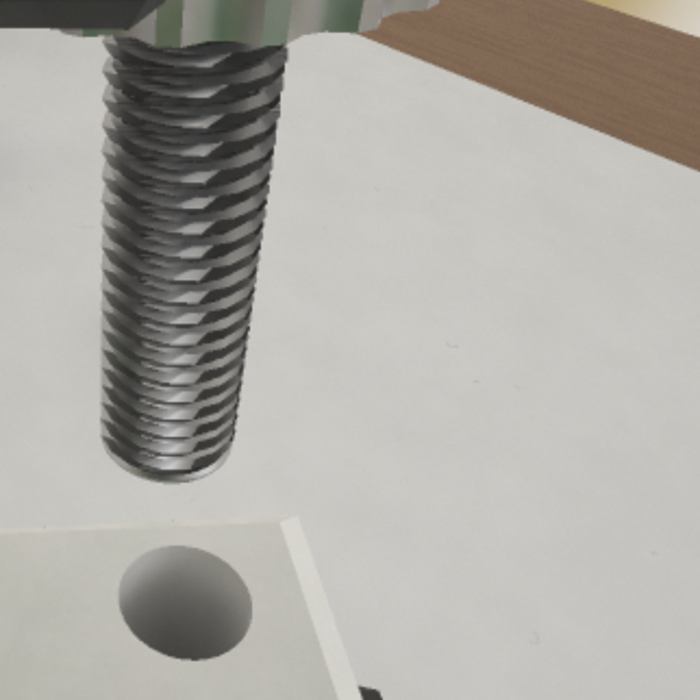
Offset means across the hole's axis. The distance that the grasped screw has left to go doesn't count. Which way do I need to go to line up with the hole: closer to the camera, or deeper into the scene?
Closer to the camera.
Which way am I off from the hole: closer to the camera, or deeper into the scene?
Deeper into the scene.
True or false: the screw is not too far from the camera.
False
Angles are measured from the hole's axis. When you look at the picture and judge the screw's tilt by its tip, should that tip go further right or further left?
The tip should go further left.
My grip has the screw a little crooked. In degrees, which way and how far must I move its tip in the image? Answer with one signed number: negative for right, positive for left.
2°
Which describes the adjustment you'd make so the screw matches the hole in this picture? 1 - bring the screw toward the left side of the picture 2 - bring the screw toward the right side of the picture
2
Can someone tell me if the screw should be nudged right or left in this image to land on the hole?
It should be nudged right.
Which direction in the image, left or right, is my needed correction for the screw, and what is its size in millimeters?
Right, 2 mm
